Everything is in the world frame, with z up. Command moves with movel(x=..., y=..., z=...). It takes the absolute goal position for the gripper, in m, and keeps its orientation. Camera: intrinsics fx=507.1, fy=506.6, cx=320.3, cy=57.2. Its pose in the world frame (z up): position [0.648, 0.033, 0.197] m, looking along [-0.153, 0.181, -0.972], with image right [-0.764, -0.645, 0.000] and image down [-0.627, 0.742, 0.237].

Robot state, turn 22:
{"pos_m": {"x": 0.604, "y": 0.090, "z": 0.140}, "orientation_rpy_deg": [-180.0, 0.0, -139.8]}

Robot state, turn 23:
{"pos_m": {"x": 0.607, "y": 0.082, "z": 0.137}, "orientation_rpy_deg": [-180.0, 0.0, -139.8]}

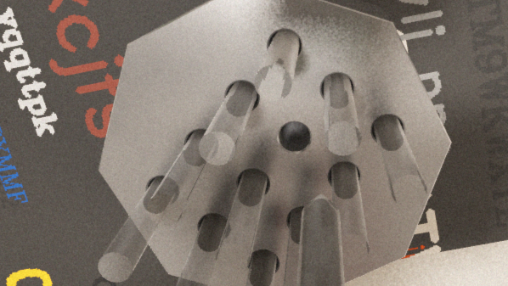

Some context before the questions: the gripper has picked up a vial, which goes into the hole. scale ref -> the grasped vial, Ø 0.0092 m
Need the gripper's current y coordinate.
0.082 m

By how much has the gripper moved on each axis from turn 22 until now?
{"x": 0.003, "y": -0.008, "z": -0.003}

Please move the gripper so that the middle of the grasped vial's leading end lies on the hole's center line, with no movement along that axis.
movel(x=0.613, y=0.089, z=0.137)
